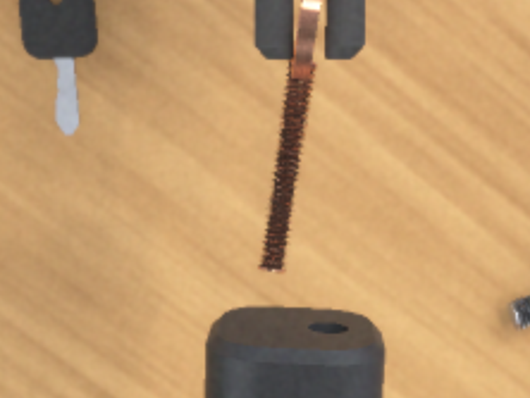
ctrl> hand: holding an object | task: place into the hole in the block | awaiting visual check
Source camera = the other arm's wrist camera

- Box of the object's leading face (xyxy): [257, 268, 286, 273]
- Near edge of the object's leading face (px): x=271, y=271
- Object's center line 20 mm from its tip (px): x=289, y=149

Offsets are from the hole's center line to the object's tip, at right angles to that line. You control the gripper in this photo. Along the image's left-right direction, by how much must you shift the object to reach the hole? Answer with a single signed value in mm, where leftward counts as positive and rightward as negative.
-9 mm

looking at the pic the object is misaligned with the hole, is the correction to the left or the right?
to the right
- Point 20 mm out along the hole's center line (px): x=334, y=196
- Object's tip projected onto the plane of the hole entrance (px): x=270, y=301

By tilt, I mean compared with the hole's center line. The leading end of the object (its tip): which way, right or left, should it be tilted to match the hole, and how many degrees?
Right, 6°
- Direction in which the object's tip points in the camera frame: [-0.15, 0.99, 0.06]
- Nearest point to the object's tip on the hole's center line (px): x=329, y=294
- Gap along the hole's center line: 5 mm
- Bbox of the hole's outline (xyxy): [308, 322, 348, 333]
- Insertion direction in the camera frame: [-0.03, 0.98, 0.22]

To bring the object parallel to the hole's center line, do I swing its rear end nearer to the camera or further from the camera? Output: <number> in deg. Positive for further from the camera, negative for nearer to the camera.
-9

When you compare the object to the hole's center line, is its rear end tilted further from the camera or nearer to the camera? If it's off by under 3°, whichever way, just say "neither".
Further

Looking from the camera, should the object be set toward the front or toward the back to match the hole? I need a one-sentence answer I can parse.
It should be set toward the front.
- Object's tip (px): x=271, y=270
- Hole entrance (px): x=328, y=327
